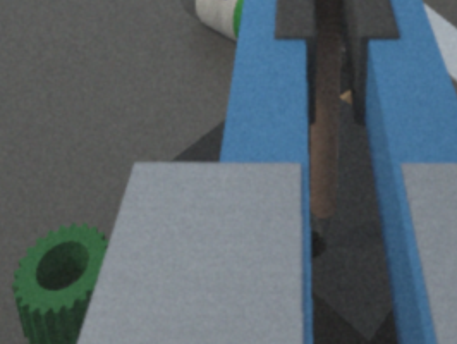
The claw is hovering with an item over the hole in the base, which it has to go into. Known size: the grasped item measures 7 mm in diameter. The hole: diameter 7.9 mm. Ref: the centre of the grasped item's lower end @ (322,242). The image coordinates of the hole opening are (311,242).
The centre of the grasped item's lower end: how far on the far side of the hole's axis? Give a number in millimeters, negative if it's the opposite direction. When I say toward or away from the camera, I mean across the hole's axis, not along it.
-1.1

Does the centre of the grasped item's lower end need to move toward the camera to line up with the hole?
no

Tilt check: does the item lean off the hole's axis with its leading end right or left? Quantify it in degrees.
0°

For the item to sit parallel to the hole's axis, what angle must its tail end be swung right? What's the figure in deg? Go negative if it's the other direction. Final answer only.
0
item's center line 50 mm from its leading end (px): (325,97)
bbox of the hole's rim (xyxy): [297, 229, 325, 255]
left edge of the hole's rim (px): (297,241)
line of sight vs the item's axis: 37°
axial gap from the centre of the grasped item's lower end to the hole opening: 1.6 mm
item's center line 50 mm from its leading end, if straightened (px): (326,97)
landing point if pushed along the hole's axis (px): (322,246)
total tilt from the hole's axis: 0°
